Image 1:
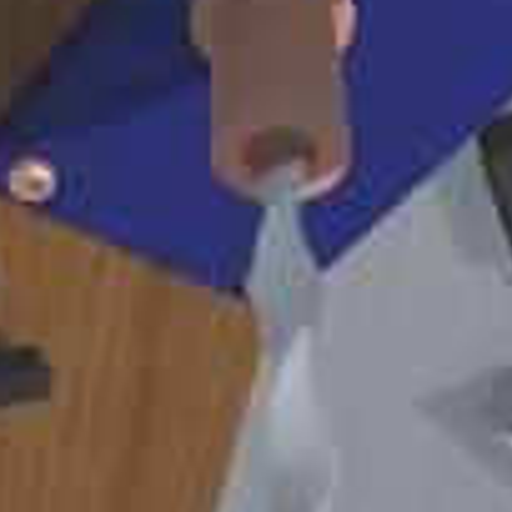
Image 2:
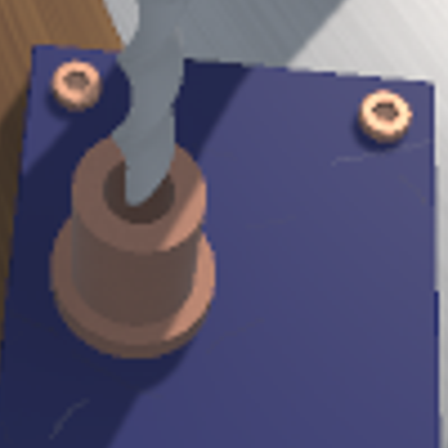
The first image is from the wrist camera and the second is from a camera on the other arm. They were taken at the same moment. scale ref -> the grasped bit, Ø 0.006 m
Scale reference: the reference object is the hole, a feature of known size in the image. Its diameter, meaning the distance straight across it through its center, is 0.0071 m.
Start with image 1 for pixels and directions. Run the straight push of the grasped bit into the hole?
Yes. It's lined up and straight, so slide it straight in.
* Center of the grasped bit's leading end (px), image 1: [281, 178]
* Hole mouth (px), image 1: [280, 154]
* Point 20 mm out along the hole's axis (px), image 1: [291, 344]
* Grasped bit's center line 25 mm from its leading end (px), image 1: [296, 437]
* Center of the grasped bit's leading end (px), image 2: [139, 178]
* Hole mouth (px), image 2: [139, 191]
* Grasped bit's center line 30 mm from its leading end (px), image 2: [153, 25]
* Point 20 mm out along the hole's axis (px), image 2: [146, 94]
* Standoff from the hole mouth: 2.8 mm
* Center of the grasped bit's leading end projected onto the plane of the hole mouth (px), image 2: [138, 191]
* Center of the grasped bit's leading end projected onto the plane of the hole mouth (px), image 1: [280, 154]

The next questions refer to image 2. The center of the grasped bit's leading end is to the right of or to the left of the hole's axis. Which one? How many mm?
0.0 mm
